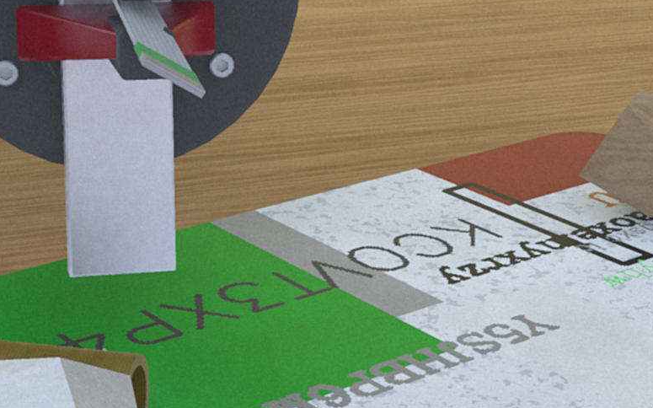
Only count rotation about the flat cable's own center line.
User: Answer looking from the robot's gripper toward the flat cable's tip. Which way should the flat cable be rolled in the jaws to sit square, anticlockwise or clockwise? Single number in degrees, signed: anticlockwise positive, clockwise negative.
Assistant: -31

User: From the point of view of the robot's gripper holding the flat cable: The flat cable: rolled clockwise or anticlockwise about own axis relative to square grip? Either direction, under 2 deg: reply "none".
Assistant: anticlockwise
